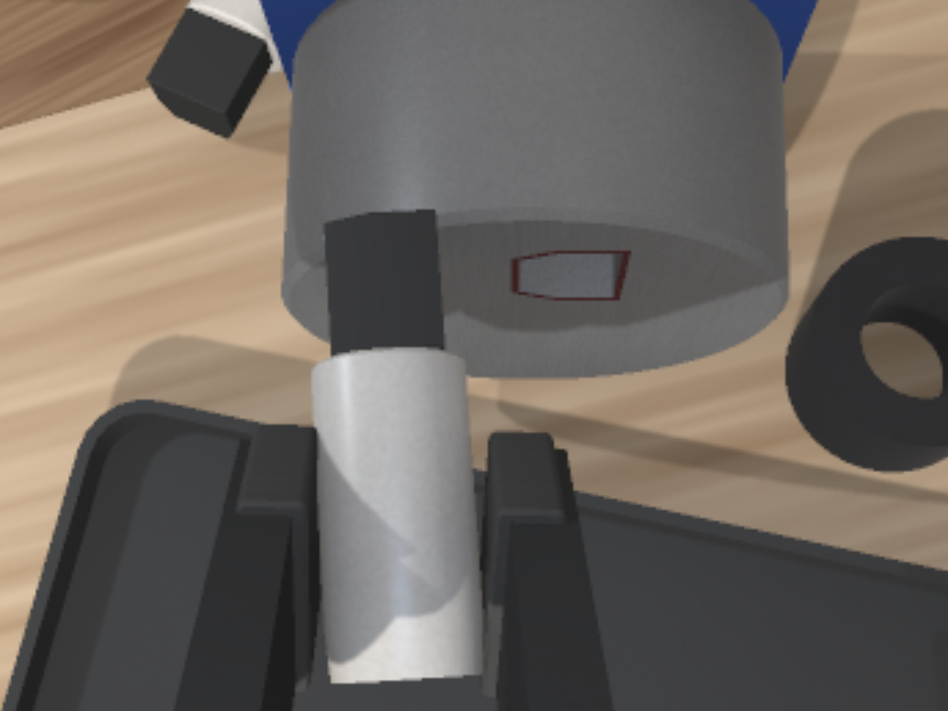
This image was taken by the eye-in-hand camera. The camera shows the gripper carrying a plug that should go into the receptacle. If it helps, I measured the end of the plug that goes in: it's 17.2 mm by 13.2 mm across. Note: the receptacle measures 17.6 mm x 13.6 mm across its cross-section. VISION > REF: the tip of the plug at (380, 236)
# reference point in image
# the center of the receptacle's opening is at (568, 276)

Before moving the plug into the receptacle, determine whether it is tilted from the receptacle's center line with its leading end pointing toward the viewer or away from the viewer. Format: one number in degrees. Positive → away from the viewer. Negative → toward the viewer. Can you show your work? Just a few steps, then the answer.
If it were straight, the plug would be seen about 68° from end-on
It's seen about 71° from end-on
Its rear end leans 71 - 68 = 3° away from the viewer, so its leading end points toward the viewer
So: -3
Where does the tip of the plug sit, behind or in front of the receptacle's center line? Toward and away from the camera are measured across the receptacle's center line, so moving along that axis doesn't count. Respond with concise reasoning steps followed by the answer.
Leading end at (380, 236), receptacle at (568, 276)
Gap along the axis ≈ 2.9 mm
Pushed straight in, it lands at (380, 214)
Its miss has a component of 59.9 px toward the viewer
Scale that way ≈ 2.83 px/mm
Offset = 59.9 / 2.83 = 21.2 mm
So: in front
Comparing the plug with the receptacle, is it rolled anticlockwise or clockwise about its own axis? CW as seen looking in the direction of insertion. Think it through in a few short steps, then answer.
Across its leading end, its midline runs from (326, 239) to (433, 233)
Matched to the receptacle, that would run from (326, 240) to (433, 231)
So it's rolled about 5° clockwise
So: clockwise
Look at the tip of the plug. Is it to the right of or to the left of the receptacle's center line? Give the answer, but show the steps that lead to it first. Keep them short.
Leading end at (380, 236), receptacle at (568, 276)
Gap along the axis ≈ 2.9 mm
Pushed straight in, it lands at (380, 214)
Its miss has a component of 187.9 px to the left
Scale that way ≈ 7.64 px/mm
Offset = 187.9 / 7.64 = 24.6 mm
So: left
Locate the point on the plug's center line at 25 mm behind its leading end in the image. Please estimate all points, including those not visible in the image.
(392, 436)
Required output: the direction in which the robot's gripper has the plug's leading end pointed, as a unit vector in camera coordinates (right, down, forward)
[-0.06, -0.98, 0.16]
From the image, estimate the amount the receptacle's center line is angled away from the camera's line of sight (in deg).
70
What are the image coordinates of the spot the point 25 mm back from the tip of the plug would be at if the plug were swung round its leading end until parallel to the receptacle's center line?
(372, 434)
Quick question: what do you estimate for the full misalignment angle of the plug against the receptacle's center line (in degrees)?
6
